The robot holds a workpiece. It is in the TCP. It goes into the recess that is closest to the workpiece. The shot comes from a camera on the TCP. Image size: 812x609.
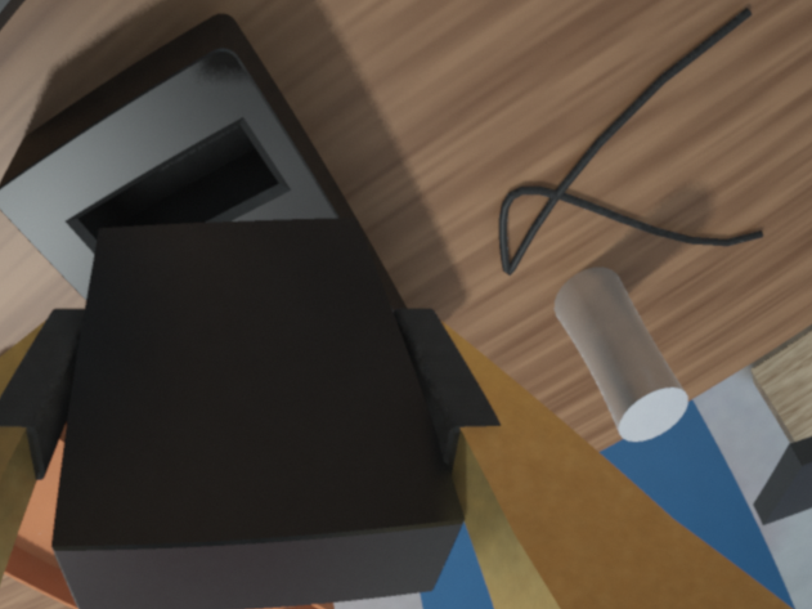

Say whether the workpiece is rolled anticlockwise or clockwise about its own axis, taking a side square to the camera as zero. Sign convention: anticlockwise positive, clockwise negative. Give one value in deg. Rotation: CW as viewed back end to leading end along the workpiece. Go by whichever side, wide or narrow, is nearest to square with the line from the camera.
-4

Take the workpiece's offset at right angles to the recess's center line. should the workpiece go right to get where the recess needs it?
no

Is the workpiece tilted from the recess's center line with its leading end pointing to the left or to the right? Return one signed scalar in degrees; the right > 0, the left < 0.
-2

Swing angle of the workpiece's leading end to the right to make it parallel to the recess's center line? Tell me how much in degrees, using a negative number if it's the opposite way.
2

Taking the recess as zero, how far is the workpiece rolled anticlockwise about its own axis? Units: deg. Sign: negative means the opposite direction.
-31

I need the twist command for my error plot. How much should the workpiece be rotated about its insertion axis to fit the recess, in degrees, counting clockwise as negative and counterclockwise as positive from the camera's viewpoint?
31°

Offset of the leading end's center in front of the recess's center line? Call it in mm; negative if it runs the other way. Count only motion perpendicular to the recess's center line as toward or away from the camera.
12.9

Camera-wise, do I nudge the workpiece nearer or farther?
farther

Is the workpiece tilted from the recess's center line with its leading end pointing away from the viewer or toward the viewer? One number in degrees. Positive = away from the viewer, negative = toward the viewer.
2

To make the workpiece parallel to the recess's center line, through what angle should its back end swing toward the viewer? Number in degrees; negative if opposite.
-2
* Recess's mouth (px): (175, 204)
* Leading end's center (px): (229, 259)
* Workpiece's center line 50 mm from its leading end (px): (251, 486)
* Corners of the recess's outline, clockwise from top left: (75, 223), (240, 128), (279, 187), (120, 272)
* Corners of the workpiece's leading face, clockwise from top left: (99, 227), (355, 216), (347, 290), (110, 301)
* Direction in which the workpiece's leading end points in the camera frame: [-0.07, -0.66, 0.75]
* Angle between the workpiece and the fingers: 16°

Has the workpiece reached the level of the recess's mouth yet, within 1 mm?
No
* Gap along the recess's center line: 39.2 mm
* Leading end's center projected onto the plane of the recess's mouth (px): (226, 158)
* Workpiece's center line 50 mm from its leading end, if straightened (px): (235, 493)
